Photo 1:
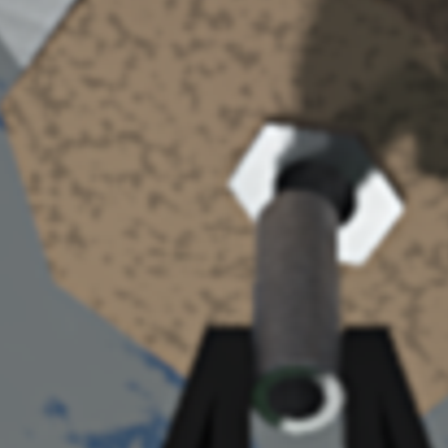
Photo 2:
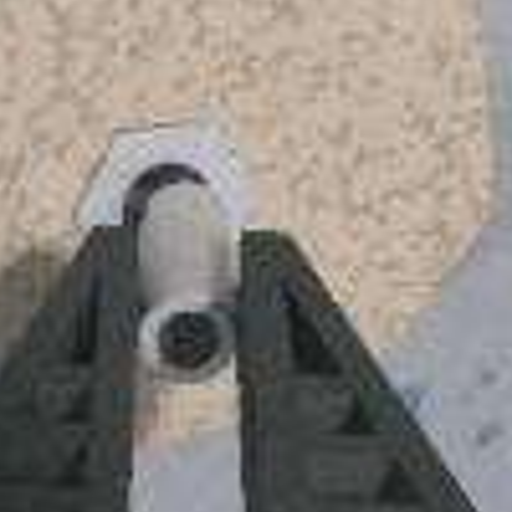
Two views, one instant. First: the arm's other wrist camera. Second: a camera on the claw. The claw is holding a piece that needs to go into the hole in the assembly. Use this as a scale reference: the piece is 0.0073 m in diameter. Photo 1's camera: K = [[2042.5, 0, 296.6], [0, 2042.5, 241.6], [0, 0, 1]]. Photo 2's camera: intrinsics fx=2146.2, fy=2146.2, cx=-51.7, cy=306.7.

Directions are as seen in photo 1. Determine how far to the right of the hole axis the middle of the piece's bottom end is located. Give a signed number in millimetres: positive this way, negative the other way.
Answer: -0.3
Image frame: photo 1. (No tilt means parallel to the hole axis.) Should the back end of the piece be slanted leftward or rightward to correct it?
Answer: It should be slanted leftward.
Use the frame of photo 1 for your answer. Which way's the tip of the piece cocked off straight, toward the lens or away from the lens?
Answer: Away
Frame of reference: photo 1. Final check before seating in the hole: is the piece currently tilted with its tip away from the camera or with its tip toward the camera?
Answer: It is tilted with its tip 9° away from the camera.
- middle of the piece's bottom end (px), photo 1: (297, 225)
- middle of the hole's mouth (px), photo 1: (314, 196)
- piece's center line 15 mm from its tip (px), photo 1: (297, 333)
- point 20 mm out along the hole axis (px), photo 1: (244, 342)
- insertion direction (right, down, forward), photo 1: [0.29, -0.61, 0.74]
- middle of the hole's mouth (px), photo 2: (167, 207)
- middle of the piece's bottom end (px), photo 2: (186, 223)
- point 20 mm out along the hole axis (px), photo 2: (244, 288)
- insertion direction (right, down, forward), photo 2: [-0.20, -0.35, 0.92]
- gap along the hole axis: 4.4 mm
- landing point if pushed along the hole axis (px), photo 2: (170, 207)
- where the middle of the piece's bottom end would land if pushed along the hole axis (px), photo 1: (311, 195)
